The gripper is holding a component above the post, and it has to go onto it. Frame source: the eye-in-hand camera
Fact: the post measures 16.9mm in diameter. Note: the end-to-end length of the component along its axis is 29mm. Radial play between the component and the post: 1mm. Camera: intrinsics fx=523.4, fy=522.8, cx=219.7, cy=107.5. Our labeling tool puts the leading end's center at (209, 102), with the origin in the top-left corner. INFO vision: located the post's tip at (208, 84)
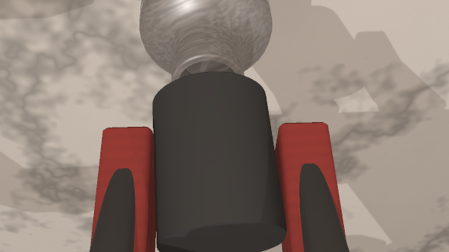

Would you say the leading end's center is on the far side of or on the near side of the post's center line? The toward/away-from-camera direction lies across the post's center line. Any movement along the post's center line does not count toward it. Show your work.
Leading end at (209, 102), post at (208, 84)
Gap along the axis ≈ 11.4 mm
Pushed straight on, it lands at (208, 67)
Its miss has a component of 16.7 px to the near side
Scale that way ≈ 3.36 px/mm
Offset = 16.7 / 3.36 = 5.0 mm
Final answer: near side
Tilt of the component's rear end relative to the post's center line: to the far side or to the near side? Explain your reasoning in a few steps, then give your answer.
Leading end at (209, 102)
20 mm back along its center line: (218, 193)
If it were straight, that would be at (212, 178)
The difference has a component of 18.3 px to the far side
At about 3.32 px/mm, that's 18.3 / 3.32 = 5.5 mm
Its rear end leans asin(5.5 / 20) = 16° that way, so its leading end points to the near side
Final answer: far side
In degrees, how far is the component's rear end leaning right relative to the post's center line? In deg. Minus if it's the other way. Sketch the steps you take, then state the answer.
Leading end at (209, 102)
20 mm back along its center line: (218, 193)
If it were straight, that would be at (212, 178)
The difference has a component of 5.1 px right
At about 5.43 px/mm, that's 5.1 / 5.43 = 0.9 mm
Its rear end leans asin(0.9 / 20) = 3° that way, so its leading end points left
Final answer: +3
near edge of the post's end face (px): (207, 55)
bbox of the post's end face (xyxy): [171, 55, 244, 110]
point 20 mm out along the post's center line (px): (210, 149)
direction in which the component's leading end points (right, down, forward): [-0.09, -0.86, 0.49]
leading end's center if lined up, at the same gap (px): (209, 119)
